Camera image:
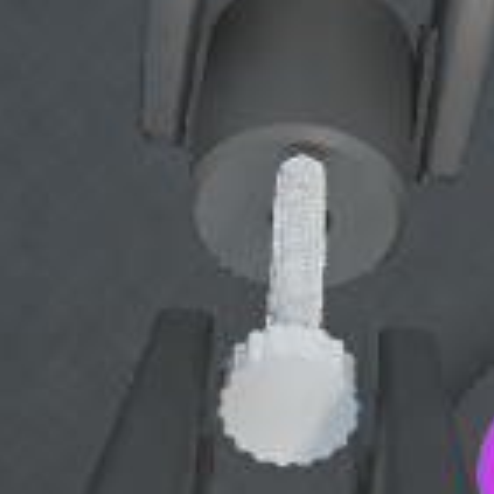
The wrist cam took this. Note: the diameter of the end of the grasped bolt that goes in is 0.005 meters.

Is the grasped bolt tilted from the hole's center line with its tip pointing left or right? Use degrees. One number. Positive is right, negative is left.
-1

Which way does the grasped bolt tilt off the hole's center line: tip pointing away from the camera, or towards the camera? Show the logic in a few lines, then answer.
Tip at (301, 175)
30 mm back along its center line: (292, 360)
If it were straight, that would be at (282, 407)
The difference has a component of 42.4 px towards the camera
At about 7.74 px/mm, that's 42.4 / 7.74 = 5.5 mm
Its back end leans asin(5.5 / 30) = 11° that way, so its tip points away from the camera
So: away

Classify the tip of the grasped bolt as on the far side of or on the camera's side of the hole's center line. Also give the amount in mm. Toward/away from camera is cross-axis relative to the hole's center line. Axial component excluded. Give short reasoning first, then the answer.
Tip at (301, 175), hole at (300, 219)
Gap along the axis ≈ 2.8 mm
Pushed straight in, it lands at (303, 157)
Its miss has a component of 62.6 px towards the camera
Scale that way ≈ 7.12 px/mm
Offset = 62.6 / 7.12 = 8.8 mm
So: 8.8 mm to the camera's side
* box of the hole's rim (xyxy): [268, 196, 331, 242]
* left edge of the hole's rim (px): (268, 217)
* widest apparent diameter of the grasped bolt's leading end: 48 px
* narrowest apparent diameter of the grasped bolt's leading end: 40 px
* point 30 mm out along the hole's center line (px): (280, 448)
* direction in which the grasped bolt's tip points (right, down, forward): [-0.01, -0.40, 0.92]
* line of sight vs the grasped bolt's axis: 32°
